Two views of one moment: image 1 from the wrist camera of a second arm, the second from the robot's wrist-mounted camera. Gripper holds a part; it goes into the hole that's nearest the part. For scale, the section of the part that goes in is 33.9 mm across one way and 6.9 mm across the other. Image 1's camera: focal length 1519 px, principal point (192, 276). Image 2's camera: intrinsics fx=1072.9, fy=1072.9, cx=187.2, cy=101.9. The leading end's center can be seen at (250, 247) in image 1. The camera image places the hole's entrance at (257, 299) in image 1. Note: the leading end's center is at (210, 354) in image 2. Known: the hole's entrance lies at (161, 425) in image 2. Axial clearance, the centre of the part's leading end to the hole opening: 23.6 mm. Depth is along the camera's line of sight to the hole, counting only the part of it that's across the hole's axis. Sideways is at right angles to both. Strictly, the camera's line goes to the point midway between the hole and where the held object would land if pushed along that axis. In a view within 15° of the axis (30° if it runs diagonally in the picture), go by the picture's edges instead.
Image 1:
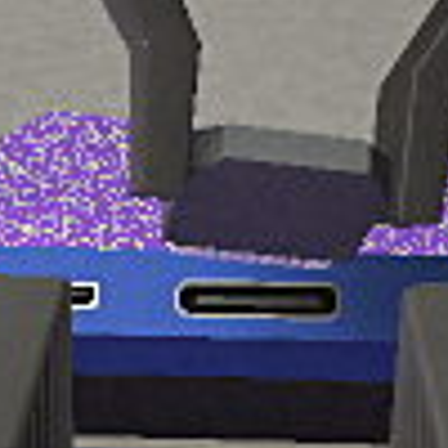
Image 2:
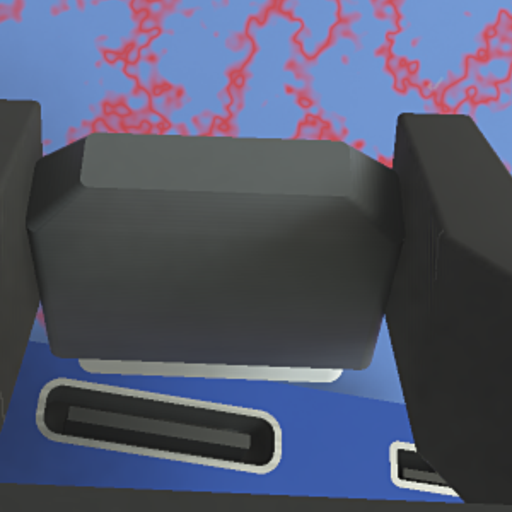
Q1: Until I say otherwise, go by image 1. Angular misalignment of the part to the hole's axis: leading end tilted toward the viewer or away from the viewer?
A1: Away
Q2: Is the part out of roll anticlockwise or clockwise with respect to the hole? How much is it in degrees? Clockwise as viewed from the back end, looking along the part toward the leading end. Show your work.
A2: Across its leading end, its midline runs from (168, 238) to (330, 256)
Matched to the hole, that would run from (168, 236) to (330, 258)
So it's rolled about 2° anticlockwise
Answer: 2 deg anticlockwise
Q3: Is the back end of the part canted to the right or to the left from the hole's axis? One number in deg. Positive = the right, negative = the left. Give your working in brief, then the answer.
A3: Leading end at (250, 247)
30 mm back along its center line: (284, 174)
If it were straight, that would be at (249, 162)
The difference has a component of 35.2 px to the right
At about 5.34 px/mm, that's 35.2 / 5.34 = 6.6 mm
Its back end leans asin(6.6 / 30) = 13° that way, so its leading end points to the left
Answer: 13
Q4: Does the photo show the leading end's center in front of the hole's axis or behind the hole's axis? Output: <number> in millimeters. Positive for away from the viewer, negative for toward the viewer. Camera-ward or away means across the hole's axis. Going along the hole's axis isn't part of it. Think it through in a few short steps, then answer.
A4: Image 1: leading end at (250, 247), hole at (257, 299)
Image 2: leading end at (210, 354), hole at (161, 425)
Let g be the gap along the axis, d the offset away from image 1's camera, and s the offset to the right in image 1
s ≈ -1.6 mm
In image 1 it looks 10.7 mm out along the axis: 0.5 g + 0.87 d = 10.7
In image 2 it looks 10.8 mm out along the axis: 0.39 g - 0.84 d - 0.39 s = 10.8
Solving: g = 23.5 mm, d = -1.2 mm
Answer: -1.2
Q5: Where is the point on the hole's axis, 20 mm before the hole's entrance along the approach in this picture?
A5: (257, 251)
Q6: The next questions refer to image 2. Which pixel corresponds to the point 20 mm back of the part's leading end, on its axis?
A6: (212, 269)
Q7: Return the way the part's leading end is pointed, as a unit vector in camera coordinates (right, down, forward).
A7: [0.00, 0.66, 0.75]
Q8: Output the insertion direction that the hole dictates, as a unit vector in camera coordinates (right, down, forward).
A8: [-0.22, 0.58, 0.78]
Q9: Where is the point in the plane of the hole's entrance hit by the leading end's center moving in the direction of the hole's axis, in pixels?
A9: (172, 418)
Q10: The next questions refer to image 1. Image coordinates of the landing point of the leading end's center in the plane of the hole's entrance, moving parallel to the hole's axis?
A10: (250, 305)
